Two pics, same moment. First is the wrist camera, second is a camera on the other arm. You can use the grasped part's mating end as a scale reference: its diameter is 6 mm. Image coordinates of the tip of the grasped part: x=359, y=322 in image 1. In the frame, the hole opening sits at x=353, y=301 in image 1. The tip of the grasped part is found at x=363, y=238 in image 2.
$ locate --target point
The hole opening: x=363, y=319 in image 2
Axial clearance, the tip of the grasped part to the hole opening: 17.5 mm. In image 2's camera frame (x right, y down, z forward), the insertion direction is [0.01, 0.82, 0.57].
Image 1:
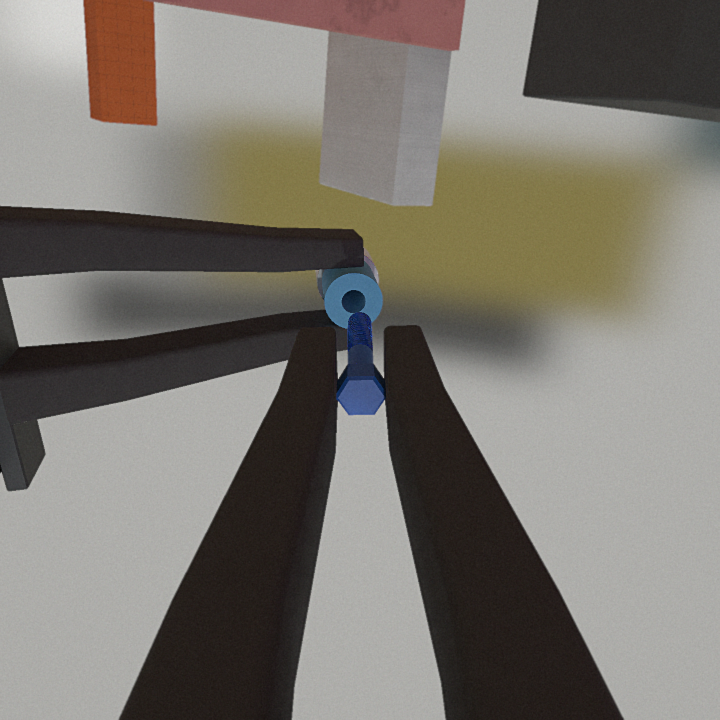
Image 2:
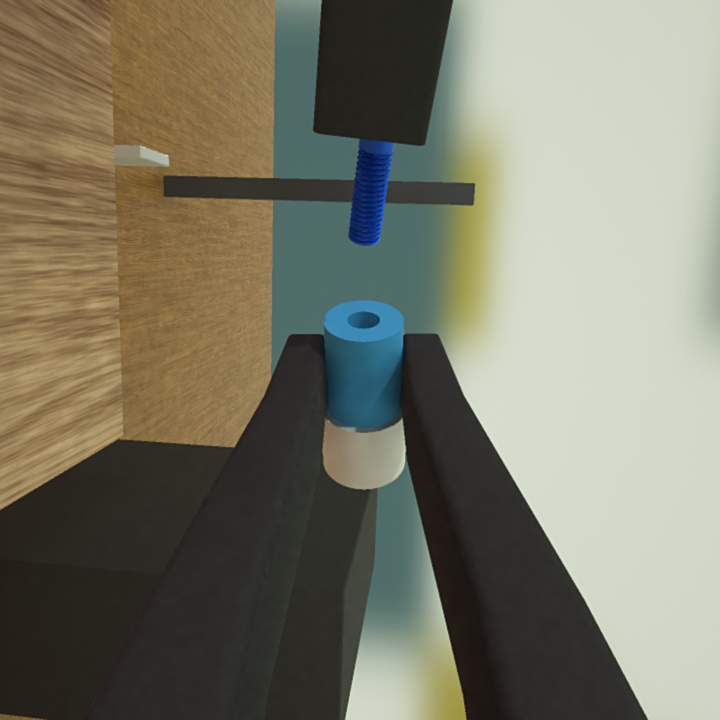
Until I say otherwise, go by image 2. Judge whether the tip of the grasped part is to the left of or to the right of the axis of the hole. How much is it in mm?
0.1 mm right

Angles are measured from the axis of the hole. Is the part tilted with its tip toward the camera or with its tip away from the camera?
It's tilted 5° with its tip away from the camera.

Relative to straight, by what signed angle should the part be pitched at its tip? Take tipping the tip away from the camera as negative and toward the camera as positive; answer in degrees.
+5°
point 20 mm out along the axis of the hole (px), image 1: x=360, y=325
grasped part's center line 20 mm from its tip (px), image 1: x=360, y=361
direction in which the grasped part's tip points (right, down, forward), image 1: [-0.01, -0.49, 0.87]
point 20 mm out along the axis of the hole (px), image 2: x=363, y=225
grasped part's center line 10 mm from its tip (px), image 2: x=370, y=187
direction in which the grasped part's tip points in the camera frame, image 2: [-0.12, 0.77, 0.63]
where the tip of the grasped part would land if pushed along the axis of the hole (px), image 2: x=363, y=319
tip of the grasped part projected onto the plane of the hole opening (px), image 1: x=353, y=301
